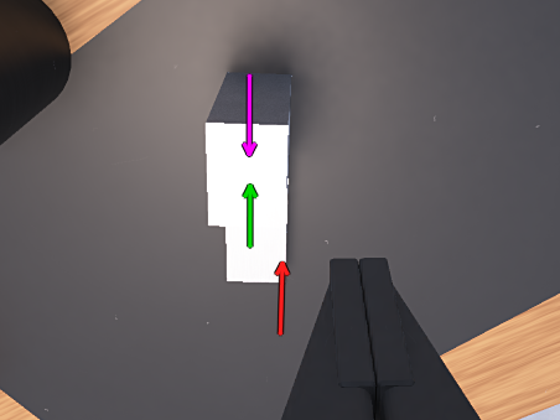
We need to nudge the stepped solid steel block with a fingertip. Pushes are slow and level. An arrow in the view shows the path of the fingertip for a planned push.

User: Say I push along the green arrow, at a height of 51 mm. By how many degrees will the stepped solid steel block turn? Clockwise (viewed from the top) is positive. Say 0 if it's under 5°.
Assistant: 0
